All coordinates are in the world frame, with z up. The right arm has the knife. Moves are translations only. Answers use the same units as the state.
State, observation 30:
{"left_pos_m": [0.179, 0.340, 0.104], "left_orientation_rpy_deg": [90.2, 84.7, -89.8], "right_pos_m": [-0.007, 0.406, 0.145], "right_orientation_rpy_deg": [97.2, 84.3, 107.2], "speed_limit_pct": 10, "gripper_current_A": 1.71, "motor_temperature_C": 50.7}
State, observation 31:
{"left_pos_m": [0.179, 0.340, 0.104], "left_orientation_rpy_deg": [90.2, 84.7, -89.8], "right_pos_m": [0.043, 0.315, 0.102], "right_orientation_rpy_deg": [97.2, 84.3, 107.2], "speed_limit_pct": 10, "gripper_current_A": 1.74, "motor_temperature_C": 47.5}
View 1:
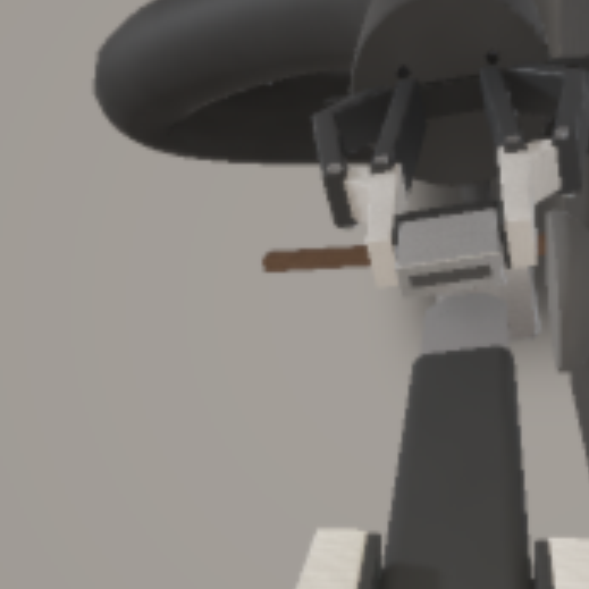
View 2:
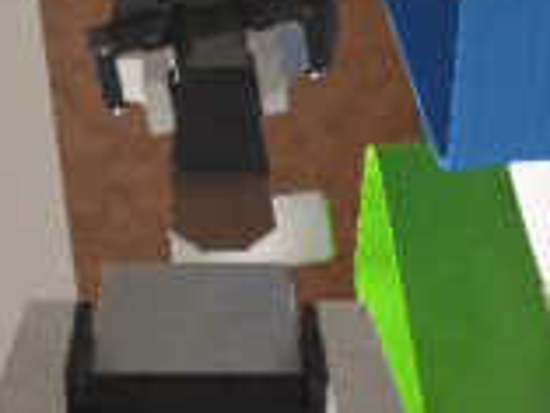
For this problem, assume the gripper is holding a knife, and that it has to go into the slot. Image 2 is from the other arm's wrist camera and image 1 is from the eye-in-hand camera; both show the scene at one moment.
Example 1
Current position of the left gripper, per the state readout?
[0.179, 0.340, 0.104]

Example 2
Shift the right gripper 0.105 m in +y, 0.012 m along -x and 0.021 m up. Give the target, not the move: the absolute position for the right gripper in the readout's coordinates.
[0.031, 0.420, 0.123]
